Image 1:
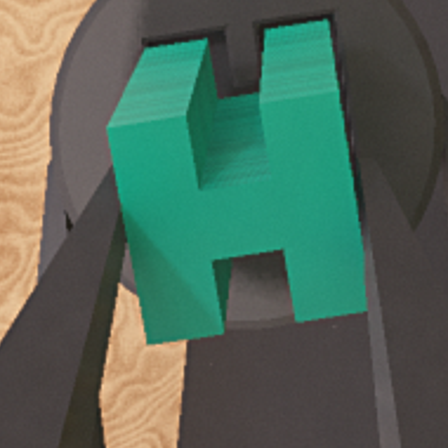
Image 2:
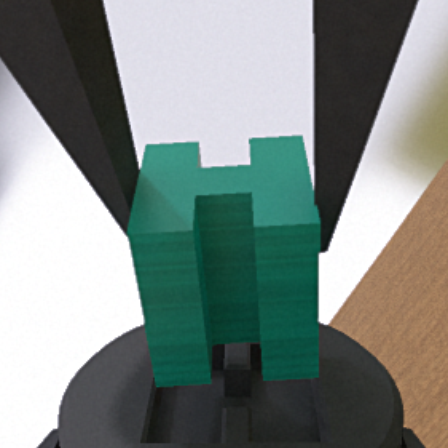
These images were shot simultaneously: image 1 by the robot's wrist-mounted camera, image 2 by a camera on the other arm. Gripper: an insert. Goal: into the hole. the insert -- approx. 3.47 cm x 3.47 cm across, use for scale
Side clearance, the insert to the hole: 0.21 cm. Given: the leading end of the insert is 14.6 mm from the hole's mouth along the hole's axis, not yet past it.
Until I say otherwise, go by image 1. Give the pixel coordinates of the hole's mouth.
(254, 123)
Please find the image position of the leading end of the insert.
(251, 122)
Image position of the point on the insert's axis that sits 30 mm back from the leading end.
(244, 192)
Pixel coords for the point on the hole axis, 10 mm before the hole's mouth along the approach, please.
(254, 131)
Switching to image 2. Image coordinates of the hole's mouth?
(237, 384)
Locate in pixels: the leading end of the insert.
(236, 326)
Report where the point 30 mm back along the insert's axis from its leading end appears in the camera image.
(227, 219)
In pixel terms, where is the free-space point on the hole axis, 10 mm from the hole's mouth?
(236, 349)
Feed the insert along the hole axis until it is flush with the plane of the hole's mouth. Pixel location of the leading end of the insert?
(236, 378)
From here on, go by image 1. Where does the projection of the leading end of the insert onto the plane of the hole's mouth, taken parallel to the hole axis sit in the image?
(252, 110)
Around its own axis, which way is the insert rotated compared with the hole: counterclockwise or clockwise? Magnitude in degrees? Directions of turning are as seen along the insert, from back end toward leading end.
Counterclockwise, 1°
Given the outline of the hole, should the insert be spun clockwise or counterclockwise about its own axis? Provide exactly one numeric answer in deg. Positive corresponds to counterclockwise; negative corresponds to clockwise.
-1
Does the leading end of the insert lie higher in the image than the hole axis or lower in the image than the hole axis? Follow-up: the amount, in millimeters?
Higher, 2.4 mm
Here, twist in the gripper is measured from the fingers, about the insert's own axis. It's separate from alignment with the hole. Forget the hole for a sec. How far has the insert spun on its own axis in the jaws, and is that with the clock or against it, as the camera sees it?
10 degrees against the clock
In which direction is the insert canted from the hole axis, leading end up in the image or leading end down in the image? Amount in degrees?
Up, 12°
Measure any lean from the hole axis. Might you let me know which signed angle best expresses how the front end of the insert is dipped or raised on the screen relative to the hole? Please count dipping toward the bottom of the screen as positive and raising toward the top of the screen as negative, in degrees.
-12°
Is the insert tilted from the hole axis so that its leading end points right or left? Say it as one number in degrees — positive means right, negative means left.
+1
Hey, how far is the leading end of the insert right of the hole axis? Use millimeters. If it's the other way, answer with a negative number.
-0.5
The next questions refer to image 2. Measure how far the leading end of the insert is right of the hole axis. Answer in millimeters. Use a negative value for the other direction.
-0.1
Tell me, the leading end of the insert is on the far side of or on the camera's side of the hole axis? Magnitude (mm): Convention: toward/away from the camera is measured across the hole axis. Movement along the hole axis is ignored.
Far side, 2.5 mm
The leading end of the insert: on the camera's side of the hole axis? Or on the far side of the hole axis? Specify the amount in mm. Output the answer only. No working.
Far side, 2.5 mm
